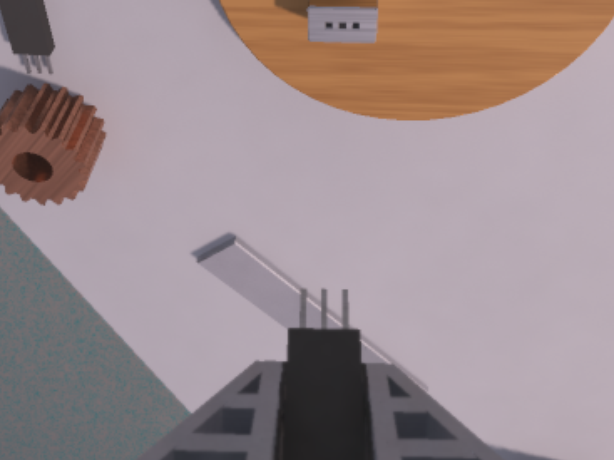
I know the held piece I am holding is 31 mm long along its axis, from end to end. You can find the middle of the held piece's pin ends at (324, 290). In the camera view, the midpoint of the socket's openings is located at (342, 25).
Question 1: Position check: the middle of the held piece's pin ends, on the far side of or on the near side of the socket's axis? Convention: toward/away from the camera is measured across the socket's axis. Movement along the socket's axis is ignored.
far side
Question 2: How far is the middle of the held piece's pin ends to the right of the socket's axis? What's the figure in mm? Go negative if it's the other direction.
-1.3
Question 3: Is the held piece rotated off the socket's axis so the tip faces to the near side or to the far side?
near side
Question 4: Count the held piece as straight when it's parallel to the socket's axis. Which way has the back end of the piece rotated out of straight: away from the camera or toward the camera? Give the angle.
Away from the camera, 2°
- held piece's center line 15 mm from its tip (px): (324, 374)
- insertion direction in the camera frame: [0.08, -0.61, 0.79]
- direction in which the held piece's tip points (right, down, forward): [0.04, -0.64, 0.76]
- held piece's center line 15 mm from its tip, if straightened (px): (320, 372)
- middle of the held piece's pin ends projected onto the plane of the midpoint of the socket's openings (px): (337, 29)
